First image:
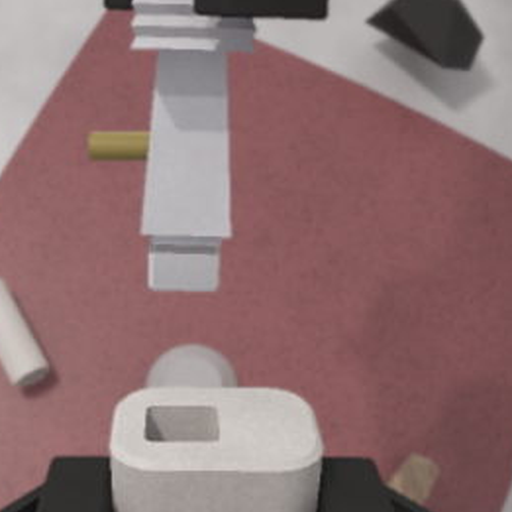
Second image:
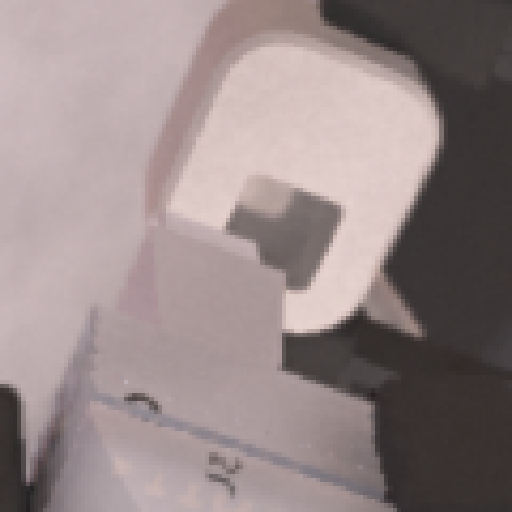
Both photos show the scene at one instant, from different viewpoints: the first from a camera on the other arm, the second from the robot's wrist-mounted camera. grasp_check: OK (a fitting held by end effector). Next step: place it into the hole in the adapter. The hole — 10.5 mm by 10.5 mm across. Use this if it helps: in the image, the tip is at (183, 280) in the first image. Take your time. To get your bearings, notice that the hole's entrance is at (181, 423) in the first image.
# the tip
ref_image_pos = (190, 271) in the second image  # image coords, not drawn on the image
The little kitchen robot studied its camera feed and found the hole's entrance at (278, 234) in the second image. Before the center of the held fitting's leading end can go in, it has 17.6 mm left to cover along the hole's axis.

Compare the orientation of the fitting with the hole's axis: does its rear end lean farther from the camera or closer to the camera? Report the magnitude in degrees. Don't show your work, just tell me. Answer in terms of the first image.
2° farther
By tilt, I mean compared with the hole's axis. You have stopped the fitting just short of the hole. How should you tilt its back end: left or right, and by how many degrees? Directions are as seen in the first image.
Left, 2°
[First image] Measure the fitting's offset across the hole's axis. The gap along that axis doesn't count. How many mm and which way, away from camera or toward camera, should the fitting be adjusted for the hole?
10.2 mm toward the camera.
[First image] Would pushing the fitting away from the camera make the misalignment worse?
Yes
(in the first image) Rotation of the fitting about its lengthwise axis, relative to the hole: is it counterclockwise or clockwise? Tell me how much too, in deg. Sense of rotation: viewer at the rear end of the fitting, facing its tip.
1° counterclockwise
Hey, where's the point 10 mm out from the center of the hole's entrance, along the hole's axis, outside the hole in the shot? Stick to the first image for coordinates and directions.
(182, 358)
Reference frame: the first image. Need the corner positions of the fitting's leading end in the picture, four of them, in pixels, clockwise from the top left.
(152, 271), (213, 272), (216, 291), (150, 290)
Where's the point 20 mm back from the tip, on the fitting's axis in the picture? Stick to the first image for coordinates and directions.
(188, 142)
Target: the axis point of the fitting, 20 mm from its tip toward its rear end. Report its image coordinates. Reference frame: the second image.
(195, 365)
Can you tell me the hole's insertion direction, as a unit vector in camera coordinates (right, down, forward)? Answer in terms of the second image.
[-0.02, -0.55, 0.84]
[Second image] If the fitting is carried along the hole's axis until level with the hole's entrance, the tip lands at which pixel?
(183, 198)
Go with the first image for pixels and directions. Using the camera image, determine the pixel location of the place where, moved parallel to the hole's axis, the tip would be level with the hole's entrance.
(182, 390)
